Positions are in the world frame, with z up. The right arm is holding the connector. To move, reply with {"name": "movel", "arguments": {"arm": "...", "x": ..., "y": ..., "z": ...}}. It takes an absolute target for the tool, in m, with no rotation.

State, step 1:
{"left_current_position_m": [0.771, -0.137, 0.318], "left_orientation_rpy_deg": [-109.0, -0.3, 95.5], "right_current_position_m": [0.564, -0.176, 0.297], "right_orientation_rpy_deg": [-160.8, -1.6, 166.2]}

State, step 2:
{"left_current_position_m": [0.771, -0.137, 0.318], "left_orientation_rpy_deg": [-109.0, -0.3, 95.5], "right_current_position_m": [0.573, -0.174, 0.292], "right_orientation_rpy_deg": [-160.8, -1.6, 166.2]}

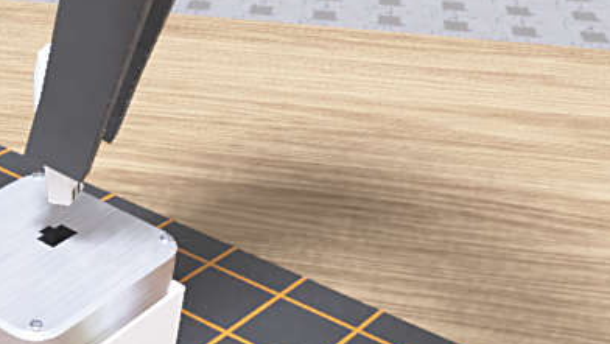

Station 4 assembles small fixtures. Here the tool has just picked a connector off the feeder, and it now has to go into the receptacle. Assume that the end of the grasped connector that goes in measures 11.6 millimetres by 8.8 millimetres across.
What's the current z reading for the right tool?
0.292
